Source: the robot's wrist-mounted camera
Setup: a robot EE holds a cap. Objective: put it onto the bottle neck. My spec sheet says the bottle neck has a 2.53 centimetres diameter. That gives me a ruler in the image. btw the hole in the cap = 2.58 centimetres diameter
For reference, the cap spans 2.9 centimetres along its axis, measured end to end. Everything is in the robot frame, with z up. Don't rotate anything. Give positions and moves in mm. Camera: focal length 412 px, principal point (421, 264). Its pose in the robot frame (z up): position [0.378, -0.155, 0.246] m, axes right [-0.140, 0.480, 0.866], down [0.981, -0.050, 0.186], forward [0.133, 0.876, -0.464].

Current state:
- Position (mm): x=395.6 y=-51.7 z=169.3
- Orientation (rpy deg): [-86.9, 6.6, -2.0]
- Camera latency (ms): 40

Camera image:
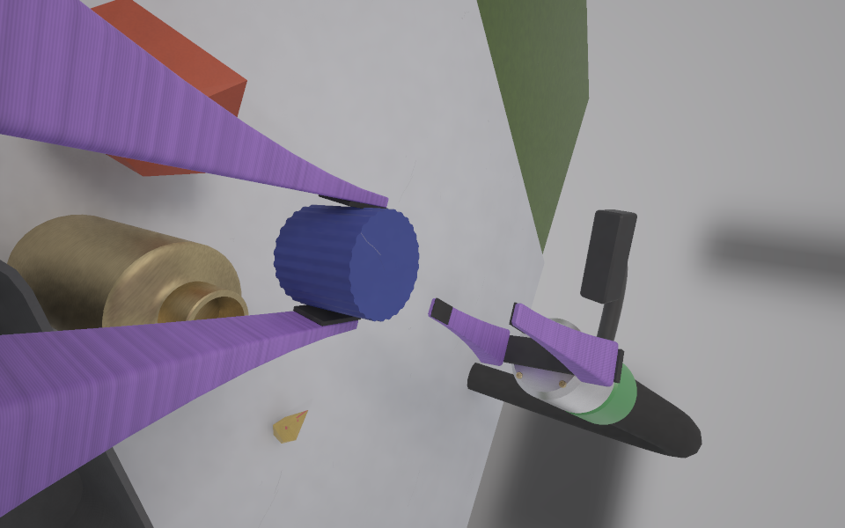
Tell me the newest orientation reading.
[-86.9, 6.6, -2.0]
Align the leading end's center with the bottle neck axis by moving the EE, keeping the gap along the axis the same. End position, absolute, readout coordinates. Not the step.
x=427.5 y=-55.6 z=169.3
